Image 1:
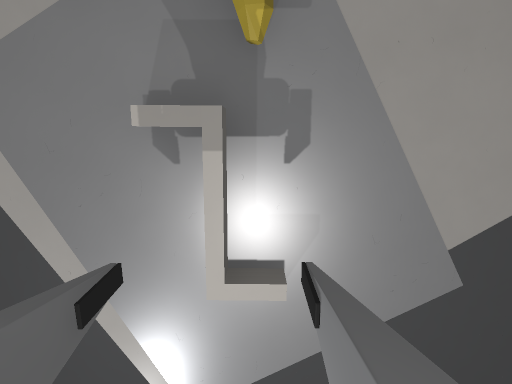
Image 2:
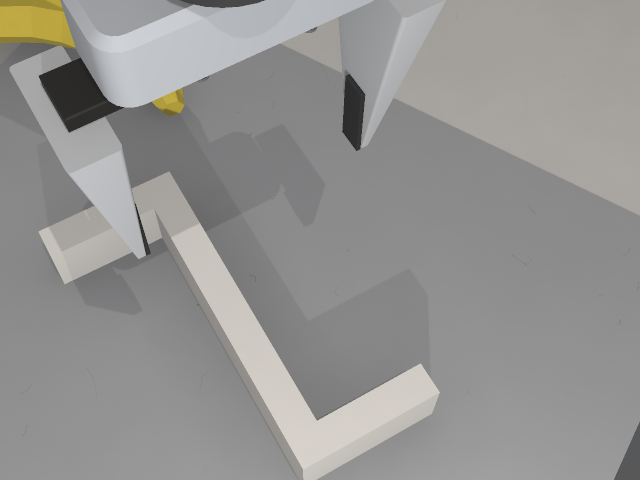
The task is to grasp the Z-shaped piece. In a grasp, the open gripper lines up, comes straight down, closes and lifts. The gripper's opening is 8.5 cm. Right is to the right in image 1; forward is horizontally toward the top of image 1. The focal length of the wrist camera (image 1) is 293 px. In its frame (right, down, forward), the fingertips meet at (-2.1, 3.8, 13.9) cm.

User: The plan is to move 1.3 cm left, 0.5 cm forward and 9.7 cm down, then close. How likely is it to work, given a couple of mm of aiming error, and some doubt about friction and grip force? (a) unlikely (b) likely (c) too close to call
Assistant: c
